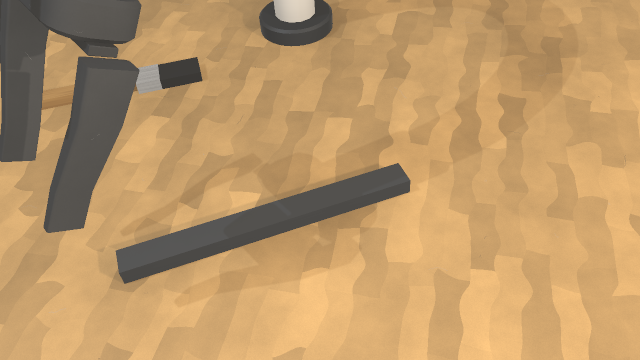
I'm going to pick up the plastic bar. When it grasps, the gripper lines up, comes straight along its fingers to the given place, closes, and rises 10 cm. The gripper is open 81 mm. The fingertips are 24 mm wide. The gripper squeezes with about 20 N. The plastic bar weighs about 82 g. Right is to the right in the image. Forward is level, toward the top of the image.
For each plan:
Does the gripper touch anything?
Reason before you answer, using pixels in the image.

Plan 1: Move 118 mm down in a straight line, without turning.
Path of the gripper's tip: [39, 190] to [96, 287]
Height above the table: 100 mm to -18 mm
After 96 mm, a finger hits the table at [80, 239].
Answer: Yes
